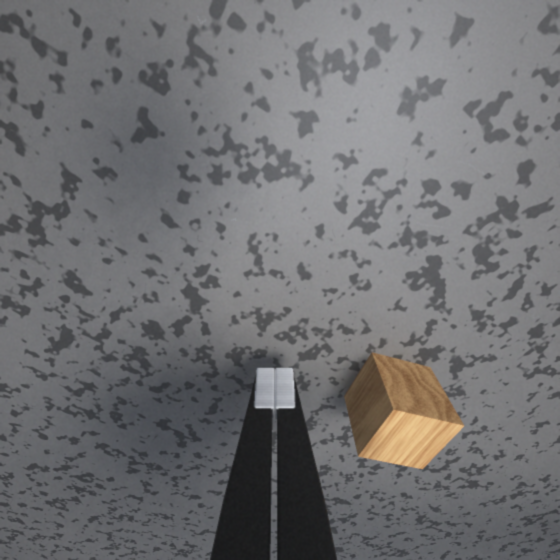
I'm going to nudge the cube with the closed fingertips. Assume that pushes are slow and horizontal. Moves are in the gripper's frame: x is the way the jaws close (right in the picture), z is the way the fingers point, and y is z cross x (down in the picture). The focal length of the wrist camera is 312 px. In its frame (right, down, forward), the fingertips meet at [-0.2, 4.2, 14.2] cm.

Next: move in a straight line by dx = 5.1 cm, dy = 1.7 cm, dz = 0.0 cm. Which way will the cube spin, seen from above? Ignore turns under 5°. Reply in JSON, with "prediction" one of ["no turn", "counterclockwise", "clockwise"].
{"prediction": "no turn"}
